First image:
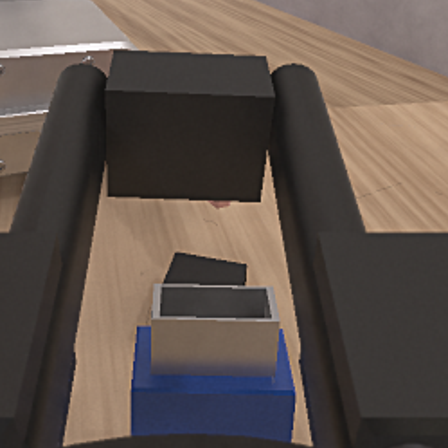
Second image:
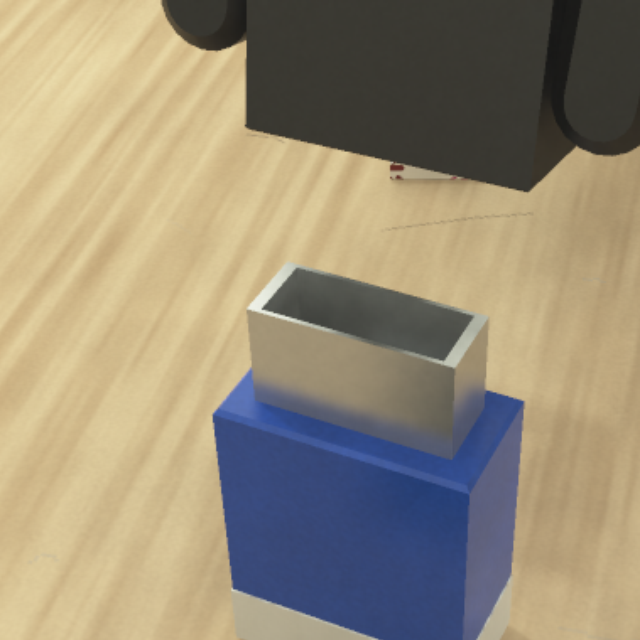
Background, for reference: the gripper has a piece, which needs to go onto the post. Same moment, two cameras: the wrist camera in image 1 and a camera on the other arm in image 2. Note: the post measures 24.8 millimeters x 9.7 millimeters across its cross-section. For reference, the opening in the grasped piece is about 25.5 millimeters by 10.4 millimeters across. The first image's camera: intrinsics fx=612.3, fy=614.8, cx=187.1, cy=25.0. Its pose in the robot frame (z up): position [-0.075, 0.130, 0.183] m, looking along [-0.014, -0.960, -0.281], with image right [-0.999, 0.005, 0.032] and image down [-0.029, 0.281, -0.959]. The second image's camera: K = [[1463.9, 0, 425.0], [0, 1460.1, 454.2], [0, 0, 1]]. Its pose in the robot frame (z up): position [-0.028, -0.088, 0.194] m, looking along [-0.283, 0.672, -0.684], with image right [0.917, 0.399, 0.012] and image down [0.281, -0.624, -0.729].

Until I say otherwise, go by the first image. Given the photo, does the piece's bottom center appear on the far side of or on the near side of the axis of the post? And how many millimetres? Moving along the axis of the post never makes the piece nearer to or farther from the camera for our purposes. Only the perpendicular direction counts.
4 mm to the far side
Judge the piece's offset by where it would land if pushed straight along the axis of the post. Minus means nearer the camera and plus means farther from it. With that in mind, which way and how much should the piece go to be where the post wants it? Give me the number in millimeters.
-4 mm
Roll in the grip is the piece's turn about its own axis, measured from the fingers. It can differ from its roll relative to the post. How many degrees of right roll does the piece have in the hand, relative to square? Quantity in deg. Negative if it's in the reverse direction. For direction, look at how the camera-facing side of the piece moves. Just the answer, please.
0.0
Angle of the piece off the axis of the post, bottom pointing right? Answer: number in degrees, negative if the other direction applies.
-1.6
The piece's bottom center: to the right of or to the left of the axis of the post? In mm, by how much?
7 mm left
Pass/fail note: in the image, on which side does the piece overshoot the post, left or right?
Left
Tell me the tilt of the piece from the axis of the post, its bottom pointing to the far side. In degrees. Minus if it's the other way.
+11.7
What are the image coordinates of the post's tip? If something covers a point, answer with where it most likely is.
(214, 302)
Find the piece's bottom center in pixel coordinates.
(184, 176)
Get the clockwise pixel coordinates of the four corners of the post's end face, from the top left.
(153, 283), (273, 286), (280, 321), (151, 318)
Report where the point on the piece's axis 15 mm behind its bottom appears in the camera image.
(187, 113)
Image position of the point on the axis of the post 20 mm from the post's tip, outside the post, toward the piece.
(219, 214)
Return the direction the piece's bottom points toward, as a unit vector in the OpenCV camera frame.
[-0.05, 0.88, 0.47]
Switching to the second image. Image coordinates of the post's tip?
(367, 312)
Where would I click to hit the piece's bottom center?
(411, 139)
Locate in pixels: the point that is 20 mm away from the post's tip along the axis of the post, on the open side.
(364, 154)
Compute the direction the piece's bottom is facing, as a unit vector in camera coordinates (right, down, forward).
[-0.08, 0.85, 0.53]
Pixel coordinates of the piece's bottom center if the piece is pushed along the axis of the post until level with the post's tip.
(410, 350)
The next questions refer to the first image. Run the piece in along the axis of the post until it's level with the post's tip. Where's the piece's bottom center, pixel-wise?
(180, 287)
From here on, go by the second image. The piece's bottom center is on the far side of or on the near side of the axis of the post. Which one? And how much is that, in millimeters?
7 mm to the near side
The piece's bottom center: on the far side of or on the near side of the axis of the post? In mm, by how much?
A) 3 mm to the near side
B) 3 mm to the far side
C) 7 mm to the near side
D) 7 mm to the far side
C
